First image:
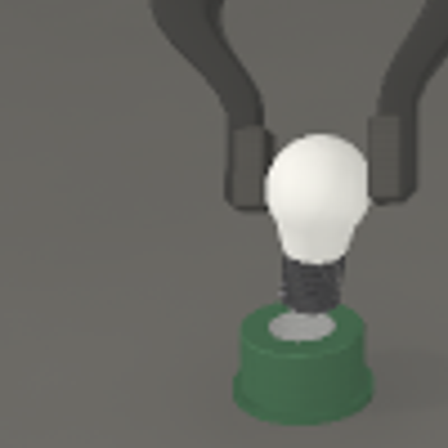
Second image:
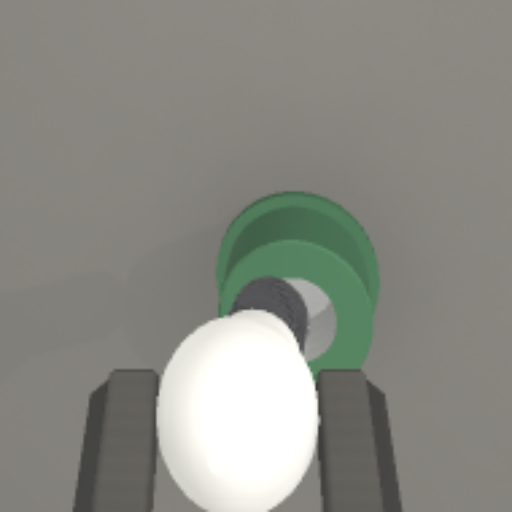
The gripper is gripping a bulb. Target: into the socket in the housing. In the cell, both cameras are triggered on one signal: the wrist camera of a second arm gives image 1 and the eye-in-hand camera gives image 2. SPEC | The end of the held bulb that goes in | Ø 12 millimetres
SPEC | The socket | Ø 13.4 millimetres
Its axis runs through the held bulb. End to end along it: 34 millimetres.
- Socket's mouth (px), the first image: x=301, y=326
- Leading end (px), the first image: x=310, y=299
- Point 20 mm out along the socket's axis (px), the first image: x=298, y=234
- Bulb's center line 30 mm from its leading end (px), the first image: x=320, y=161
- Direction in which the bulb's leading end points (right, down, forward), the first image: [0.06, 0.77, 0.63]
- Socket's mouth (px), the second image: x=294, y=320
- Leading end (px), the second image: x=271, y=316
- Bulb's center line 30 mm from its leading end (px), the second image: x=227, y=438
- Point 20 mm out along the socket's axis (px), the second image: x=290, y=406
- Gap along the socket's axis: 8.9 mm
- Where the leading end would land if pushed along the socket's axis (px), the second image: x=274, y=284
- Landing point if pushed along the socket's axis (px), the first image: x=311, y=339
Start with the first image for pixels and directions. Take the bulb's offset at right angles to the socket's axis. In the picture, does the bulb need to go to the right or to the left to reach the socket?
It needs to go to the left.
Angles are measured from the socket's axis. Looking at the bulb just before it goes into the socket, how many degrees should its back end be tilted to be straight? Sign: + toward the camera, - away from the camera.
-7°
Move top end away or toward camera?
away
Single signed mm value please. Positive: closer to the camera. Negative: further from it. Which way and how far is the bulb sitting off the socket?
6.1
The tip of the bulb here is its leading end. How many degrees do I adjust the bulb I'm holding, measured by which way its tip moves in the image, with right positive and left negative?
4°
